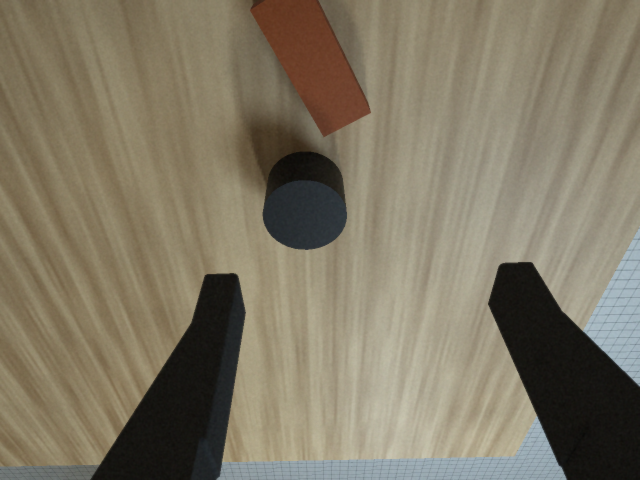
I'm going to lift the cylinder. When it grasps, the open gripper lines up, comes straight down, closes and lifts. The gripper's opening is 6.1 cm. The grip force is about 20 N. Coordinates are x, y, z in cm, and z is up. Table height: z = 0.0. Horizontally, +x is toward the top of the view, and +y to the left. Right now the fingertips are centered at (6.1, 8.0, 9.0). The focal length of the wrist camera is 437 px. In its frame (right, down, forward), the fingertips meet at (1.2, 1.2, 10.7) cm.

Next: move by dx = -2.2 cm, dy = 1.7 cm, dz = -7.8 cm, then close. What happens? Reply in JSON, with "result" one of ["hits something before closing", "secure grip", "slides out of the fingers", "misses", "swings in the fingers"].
{"result": "secure grip"}
